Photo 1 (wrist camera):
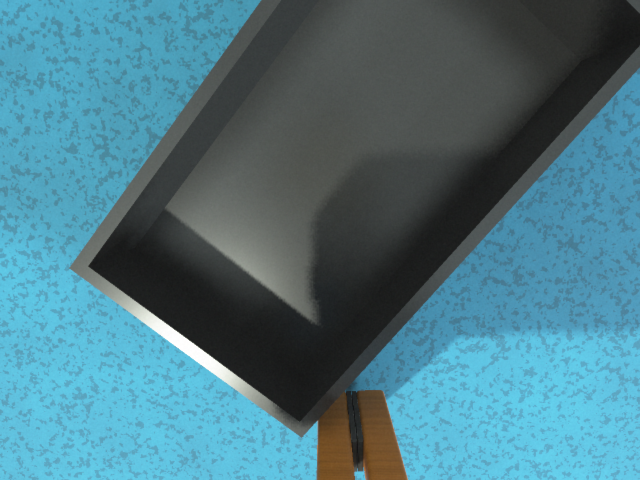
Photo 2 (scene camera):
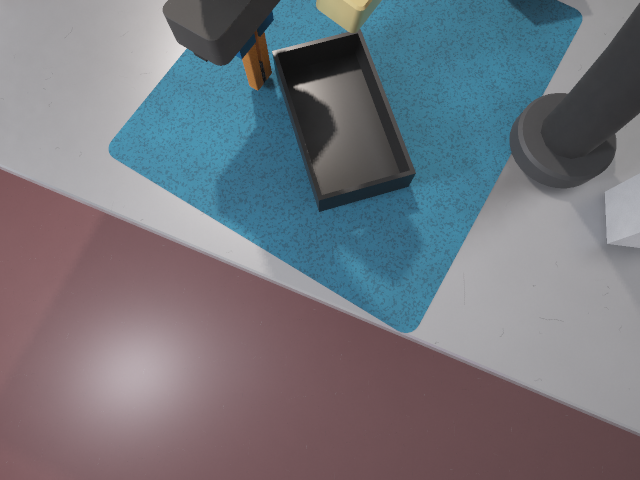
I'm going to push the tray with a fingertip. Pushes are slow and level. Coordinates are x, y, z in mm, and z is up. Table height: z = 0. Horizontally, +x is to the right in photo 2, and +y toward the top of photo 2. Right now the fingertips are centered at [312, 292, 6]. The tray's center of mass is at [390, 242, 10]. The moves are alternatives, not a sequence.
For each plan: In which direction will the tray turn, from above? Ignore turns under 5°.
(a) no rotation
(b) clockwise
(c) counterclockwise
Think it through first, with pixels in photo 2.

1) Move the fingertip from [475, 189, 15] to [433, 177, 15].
Center of mass: [339, 121]
Path: [435, 170] to [388, 183]
Looking along the push, its line passes 75 mm left of the center of mass.
Pushing on the left turns it clockwise.
Answer: b

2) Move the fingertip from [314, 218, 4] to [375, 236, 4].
Center of mass: [339, 121]
Path: [260, 147] to [323, 130]
Looking along the push, its line passes 2 mm right of the center of mass.
That leaves almost no lever to turn it.
Answer: a

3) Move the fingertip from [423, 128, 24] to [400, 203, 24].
Center of mass: [339, 121]
Path: [380, 233] to [352, 152]
Looking along the push, its line passes 1 mm left of the center of mass.
That leaves almost no lever to turn it.
Answer: a

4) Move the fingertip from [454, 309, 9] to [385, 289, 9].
Center of mass: [339, 121]
Path: [403, 61] to [333, 79]
Looking along the push, its line passes 47 mm right of the center of mass.
Pushing on the right turns it counterclockwise.
Answer: c

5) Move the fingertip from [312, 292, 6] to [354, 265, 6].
Center of mass: [339, 121]
Path: [260, 79] to [302, 102]
The line of the push goes through the center of mass.
The fingertip meets that side 49° from head-on, so it slides along it, and the force ends up left of the center of mass.
That turns it clockwise.
Answer: b

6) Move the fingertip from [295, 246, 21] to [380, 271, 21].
Center of mass: [339, 121]
Path: [237, 111] to [329, 87]
Looking along the push, its line passes 31 mm left of the center of mass.
Pushing on the left turns it clockwise.
Answer: b

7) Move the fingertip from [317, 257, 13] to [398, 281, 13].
Center of mass: [339, 121]
Path: [263, 106] to [348, 84]
Looking along the push, its line passes 35 mm left of the center of mass.
Pushing on the left turns it clockwise.
Answer: b

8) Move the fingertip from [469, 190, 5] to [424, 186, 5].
Center of mass: [339, 121]
Path: [425, 174] to [376, 177]
Looking along the push, its line passes 58 mm left of the center of mass.
Pushing on the left turns it clockwise.
Answer: b
